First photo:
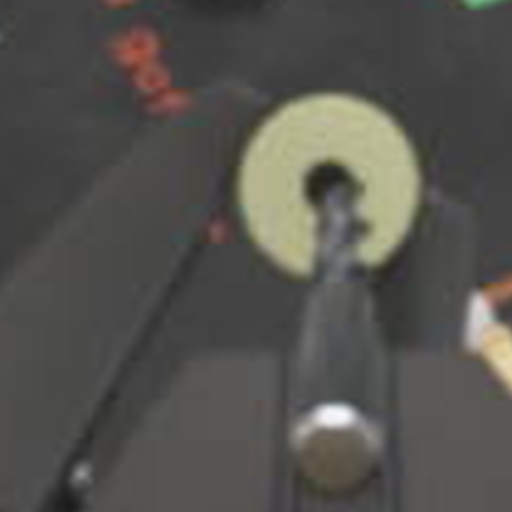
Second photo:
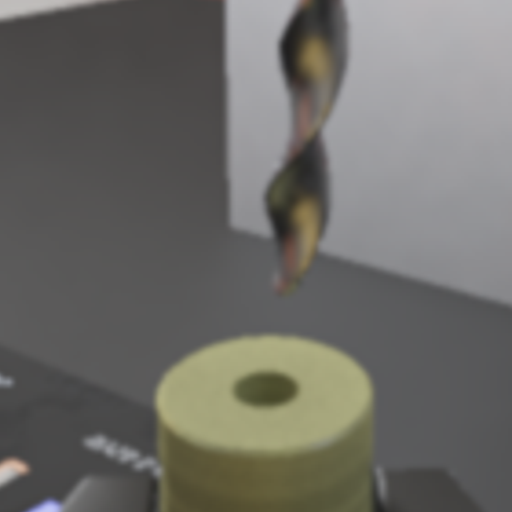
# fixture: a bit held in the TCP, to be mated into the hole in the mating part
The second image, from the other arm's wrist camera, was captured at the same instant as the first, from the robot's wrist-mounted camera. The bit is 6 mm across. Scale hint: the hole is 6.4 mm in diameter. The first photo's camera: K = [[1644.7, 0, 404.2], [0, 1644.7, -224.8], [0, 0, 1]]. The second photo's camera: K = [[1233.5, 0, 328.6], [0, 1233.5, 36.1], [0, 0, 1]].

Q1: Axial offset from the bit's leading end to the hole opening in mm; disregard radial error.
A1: 11.6 mm

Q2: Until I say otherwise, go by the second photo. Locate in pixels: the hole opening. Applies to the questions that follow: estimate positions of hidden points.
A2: (266, 389)

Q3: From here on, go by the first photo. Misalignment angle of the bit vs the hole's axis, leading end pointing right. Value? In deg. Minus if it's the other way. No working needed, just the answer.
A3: 1

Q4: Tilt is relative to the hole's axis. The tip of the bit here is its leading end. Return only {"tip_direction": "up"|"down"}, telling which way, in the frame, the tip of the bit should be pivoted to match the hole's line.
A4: {"tip_direction": "down"}

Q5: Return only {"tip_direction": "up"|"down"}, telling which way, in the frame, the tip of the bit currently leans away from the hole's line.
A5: {"tip_direction": "up"}

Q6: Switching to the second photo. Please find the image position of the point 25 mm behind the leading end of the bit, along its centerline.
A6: (315, 31)

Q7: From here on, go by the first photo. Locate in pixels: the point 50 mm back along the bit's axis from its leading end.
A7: (338, 363)

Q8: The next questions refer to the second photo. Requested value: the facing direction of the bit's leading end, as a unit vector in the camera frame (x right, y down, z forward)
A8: [-0.10, 0.89, 0.44]

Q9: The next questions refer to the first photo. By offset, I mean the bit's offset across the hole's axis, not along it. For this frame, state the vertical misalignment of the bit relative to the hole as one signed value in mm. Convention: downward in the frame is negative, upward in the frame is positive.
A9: -1.3 mm

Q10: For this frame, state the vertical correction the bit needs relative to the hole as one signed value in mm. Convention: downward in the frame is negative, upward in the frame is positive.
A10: +1.3 mm

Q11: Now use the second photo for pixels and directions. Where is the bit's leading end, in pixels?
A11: (289, 277)

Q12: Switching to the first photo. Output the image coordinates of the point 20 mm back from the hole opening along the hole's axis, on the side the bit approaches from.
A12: (328, 192)

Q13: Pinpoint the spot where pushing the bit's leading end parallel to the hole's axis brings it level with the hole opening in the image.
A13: (344, 198)

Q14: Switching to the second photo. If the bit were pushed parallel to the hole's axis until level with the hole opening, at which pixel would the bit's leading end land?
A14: (289, 389)

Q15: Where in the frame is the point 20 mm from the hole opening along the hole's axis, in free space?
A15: (264, 190)

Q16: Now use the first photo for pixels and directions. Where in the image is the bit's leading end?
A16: (345, 202)

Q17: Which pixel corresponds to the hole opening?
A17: (329, 187)
